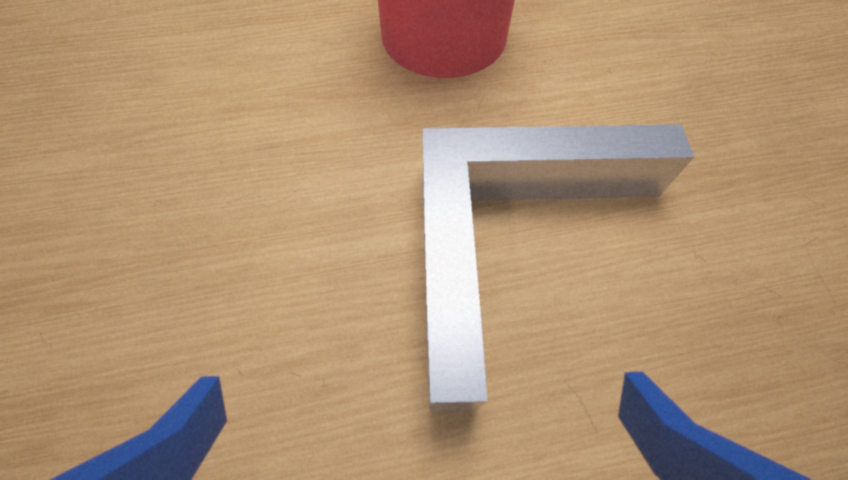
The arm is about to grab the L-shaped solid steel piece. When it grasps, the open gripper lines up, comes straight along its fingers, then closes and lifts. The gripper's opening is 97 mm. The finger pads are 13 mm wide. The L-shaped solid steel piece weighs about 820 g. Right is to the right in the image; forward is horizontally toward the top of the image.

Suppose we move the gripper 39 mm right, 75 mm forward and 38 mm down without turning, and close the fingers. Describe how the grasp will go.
It's held firmly, and lifts cleanly.

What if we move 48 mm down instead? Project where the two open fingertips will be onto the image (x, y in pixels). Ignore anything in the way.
(281, 416) and (563, 413)

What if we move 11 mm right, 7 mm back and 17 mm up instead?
(234, 427) and (715, 421)
